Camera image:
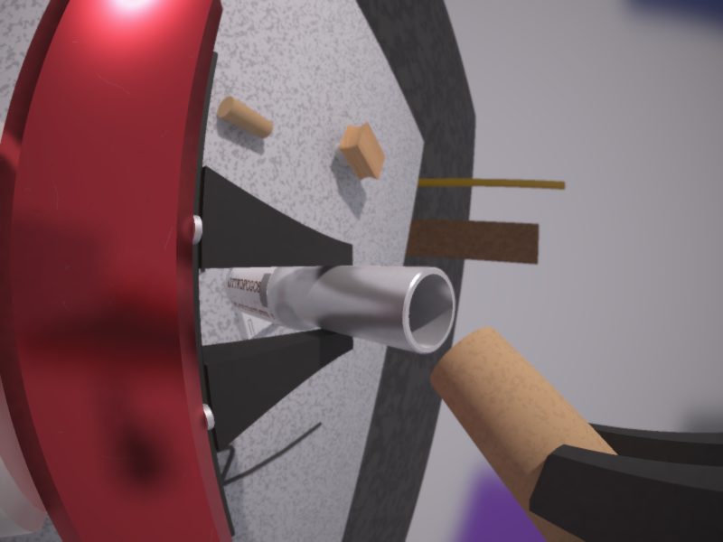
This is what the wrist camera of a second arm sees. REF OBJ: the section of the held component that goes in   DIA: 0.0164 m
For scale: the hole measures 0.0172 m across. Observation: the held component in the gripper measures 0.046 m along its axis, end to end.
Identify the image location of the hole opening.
(432,311)
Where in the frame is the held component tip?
(464,358)
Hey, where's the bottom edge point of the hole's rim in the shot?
(426,347)
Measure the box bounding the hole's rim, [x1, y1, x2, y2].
[408, 274, 452, 347]
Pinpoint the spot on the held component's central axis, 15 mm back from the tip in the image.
(516,418)
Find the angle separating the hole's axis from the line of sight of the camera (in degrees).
54
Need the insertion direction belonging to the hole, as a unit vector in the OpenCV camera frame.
[-0.66, -0.02, 0.75]
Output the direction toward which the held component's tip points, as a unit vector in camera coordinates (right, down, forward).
[-0.46, -0.57, 0.68]
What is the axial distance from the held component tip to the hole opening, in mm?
15.2
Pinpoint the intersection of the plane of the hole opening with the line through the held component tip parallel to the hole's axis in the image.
(402,344)
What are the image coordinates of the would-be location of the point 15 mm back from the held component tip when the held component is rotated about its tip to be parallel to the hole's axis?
(541,372)
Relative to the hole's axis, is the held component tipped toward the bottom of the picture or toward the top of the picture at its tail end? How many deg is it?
34° down
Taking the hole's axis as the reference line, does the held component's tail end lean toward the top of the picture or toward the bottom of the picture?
Down
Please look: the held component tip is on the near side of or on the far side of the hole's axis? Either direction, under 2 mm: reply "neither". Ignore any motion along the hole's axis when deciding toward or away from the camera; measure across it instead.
Near side
